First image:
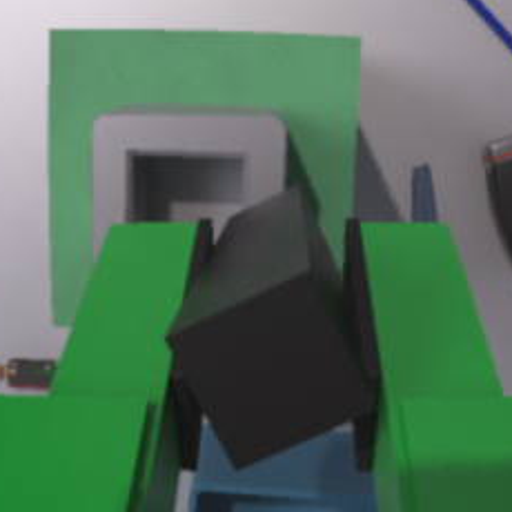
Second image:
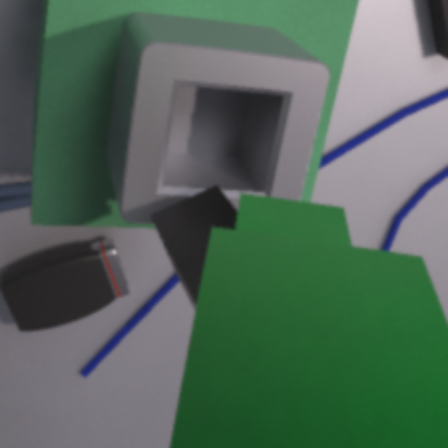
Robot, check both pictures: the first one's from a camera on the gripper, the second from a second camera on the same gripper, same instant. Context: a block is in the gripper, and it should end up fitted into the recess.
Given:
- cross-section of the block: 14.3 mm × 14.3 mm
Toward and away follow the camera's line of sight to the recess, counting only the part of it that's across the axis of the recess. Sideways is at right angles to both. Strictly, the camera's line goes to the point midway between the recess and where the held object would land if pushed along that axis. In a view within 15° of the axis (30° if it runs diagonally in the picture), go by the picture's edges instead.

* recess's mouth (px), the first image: (186, 212)
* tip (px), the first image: (280, 234)
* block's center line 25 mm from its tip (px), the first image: (279, 258)
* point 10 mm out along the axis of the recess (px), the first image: (181, 222)
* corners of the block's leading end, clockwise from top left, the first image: (229, 216), (298, 183), (331, 252), (263, 284)
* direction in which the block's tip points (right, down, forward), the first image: [0.00, -0.21, 0.98]
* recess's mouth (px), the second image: (224, 142)
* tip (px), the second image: (195, 228)
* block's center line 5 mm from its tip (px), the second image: (201, 239)
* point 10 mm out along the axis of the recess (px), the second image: (236, 161)
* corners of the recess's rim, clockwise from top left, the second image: (179, 86), (286, 97), (265, 194), (163, 188)
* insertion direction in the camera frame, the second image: [-0.28, -0.58, 0.76]
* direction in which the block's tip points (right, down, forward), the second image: [-0.35, -0.55, 0.76]
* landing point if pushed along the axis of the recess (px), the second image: (193, 224)
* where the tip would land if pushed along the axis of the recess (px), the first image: (280, 232)

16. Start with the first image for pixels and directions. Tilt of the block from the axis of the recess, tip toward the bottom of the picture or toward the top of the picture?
down

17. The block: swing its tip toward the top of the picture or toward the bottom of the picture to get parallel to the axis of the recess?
up

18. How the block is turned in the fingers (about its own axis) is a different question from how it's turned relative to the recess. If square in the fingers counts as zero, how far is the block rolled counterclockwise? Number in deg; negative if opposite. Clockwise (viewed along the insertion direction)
26

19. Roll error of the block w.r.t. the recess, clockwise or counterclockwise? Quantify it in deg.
28° counterclockwise

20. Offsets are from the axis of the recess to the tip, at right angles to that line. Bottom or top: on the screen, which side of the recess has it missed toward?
bottom

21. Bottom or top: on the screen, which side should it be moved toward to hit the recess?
top

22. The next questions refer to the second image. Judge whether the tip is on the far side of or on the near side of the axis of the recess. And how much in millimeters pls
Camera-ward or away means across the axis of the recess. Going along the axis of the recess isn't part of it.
13.0 mm to the far side

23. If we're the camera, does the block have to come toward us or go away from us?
toward us
